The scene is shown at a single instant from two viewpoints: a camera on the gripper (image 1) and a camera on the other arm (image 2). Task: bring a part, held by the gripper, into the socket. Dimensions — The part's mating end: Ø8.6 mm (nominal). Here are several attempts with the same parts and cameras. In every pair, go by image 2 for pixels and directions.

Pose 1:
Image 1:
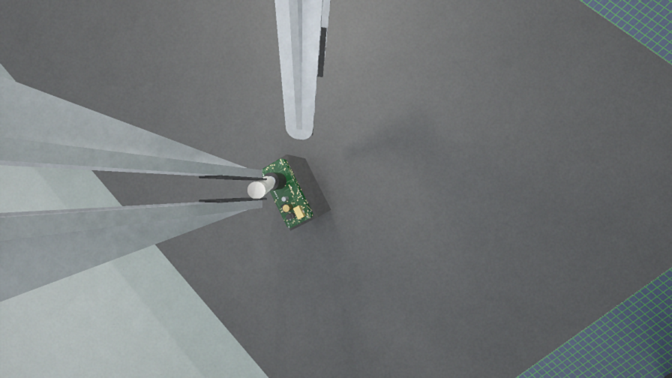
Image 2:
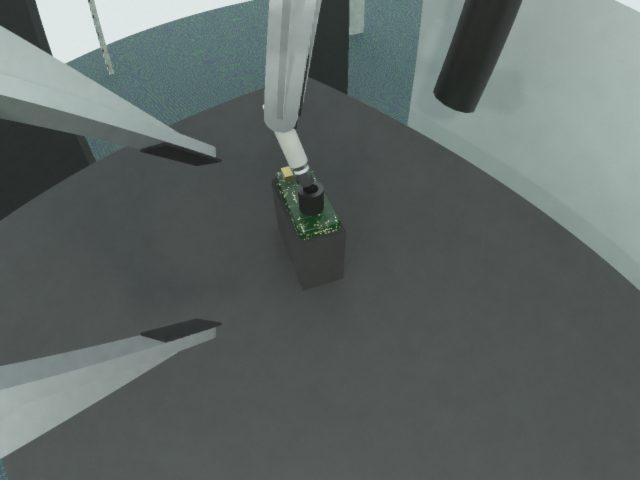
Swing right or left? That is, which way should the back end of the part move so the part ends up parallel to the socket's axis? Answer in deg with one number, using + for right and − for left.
18
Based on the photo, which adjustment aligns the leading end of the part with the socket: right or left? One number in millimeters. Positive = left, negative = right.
-1.7
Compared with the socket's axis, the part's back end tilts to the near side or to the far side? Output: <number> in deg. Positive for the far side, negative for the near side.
9
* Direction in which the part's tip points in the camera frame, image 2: [0.33, 0.71, 0.62]

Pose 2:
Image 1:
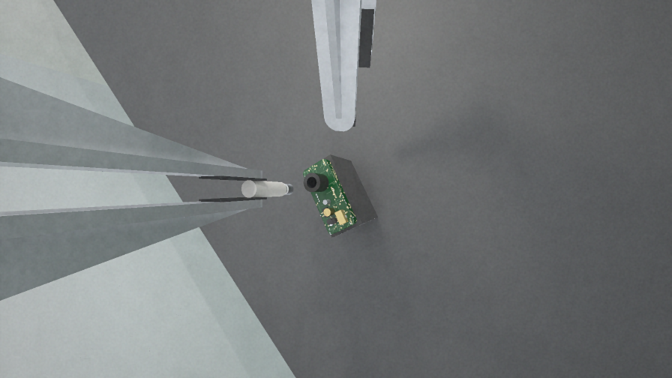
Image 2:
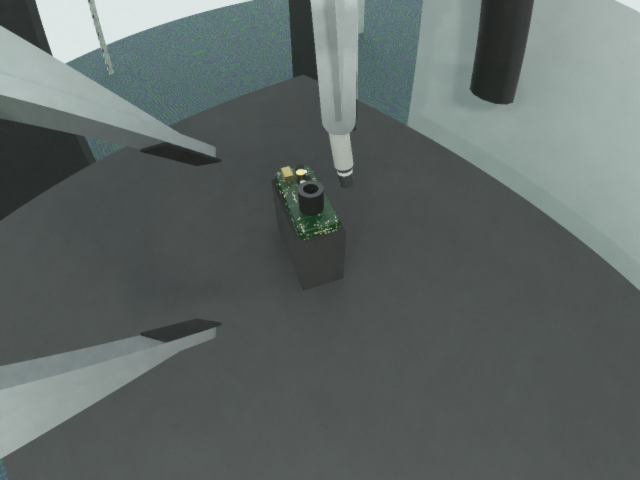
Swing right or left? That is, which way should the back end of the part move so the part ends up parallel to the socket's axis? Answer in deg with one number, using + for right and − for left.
9
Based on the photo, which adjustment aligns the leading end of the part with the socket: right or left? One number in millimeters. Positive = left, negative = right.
21.1
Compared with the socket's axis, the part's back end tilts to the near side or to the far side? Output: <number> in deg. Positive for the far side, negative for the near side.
1
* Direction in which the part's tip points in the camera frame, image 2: [0.17, 0.65, 0.74]

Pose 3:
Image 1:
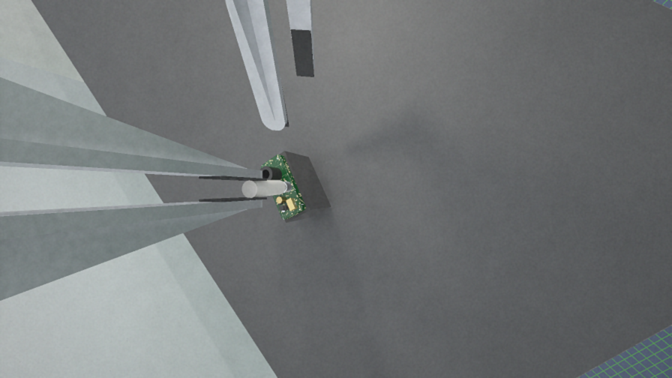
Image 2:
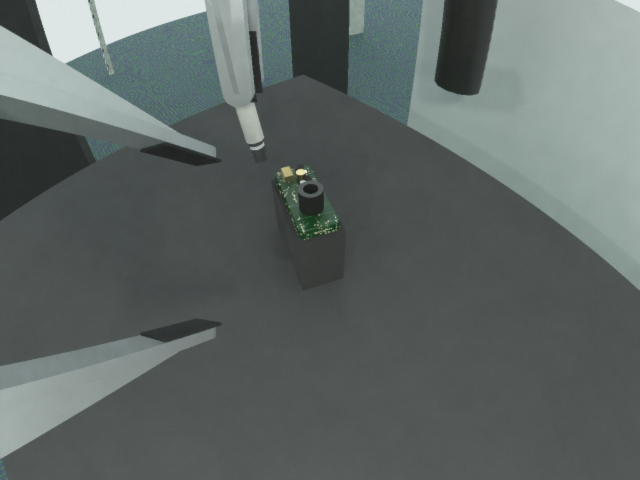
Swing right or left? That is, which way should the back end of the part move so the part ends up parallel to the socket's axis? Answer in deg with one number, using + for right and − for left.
8
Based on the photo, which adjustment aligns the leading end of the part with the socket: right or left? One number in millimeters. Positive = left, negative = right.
-27.2
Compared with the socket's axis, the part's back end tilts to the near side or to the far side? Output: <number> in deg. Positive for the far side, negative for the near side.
4
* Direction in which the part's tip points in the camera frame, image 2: [0.16, 0.68, 0.71]

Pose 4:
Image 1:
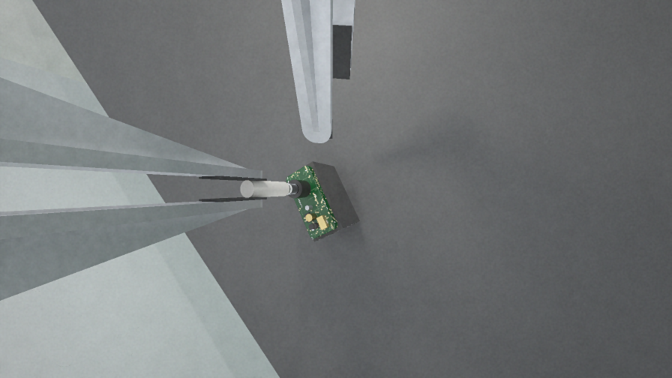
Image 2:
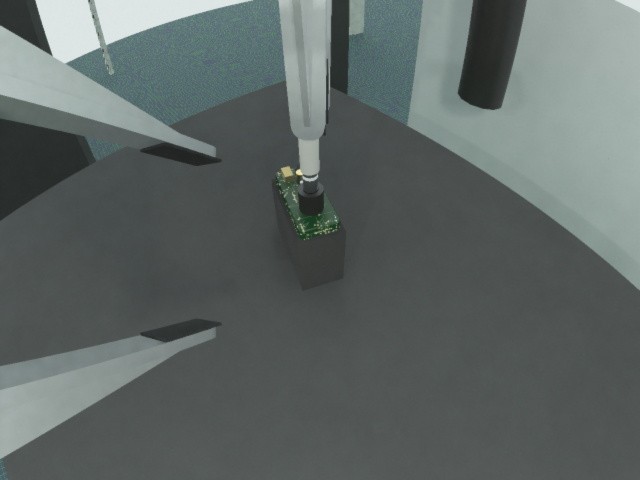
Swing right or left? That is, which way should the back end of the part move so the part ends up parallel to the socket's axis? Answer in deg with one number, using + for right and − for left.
0
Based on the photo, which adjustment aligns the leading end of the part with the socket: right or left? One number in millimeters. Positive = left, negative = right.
0.0
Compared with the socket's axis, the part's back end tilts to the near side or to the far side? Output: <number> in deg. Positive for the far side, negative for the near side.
0
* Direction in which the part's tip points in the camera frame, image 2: [0.02, 0.65, 0.76]

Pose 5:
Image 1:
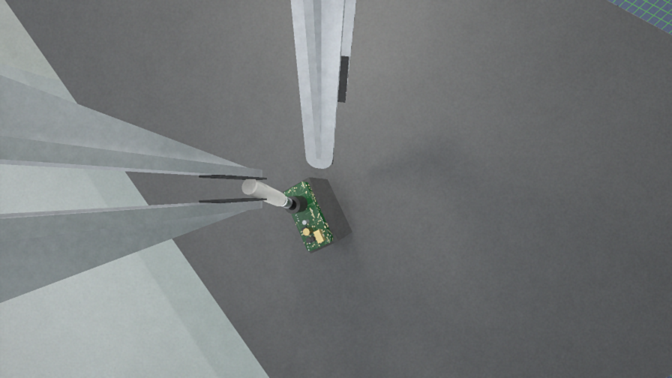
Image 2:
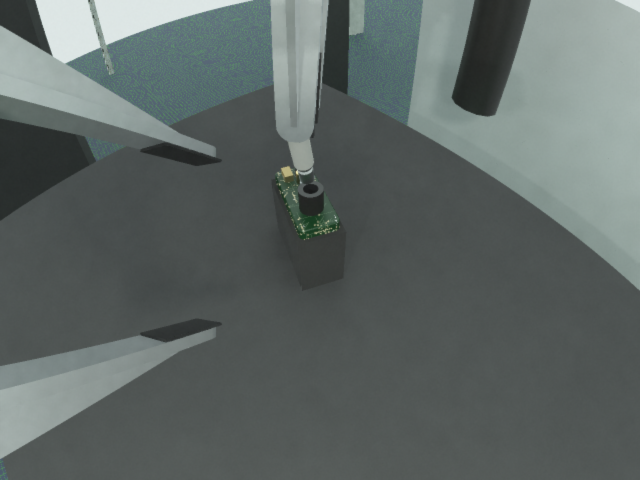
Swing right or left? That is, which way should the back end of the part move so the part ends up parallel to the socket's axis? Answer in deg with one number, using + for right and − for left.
6
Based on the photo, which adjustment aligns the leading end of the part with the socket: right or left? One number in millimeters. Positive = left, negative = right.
-1.6
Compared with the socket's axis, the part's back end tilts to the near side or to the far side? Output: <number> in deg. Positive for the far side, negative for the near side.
-14
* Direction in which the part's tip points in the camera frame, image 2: [0.11, 0.44, 0.89]

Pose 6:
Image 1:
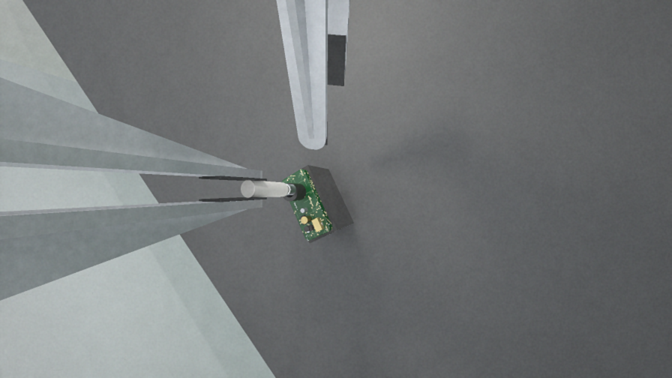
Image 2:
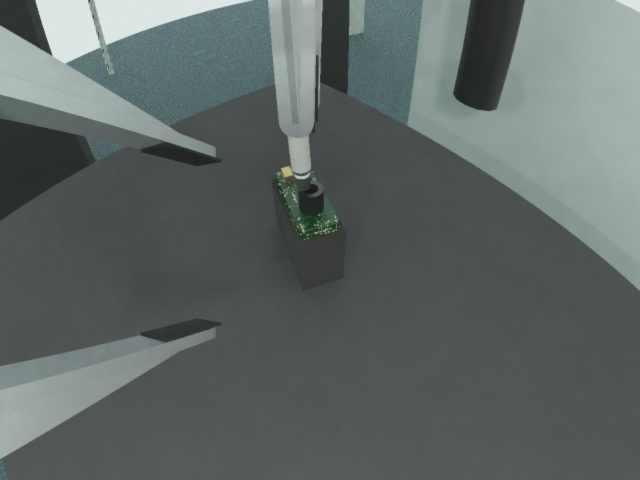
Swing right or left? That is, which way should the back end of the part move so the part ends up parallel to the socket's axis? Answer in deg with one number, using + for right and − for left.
2
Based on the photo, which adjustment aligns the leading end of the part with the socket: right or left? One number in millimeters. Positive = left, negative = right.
-4.2
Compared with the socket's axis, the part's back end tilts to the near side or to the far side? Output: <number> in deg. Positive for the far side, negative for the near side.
-1
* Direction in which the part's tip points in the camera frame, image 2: [0.05, 0.64, 0.77]
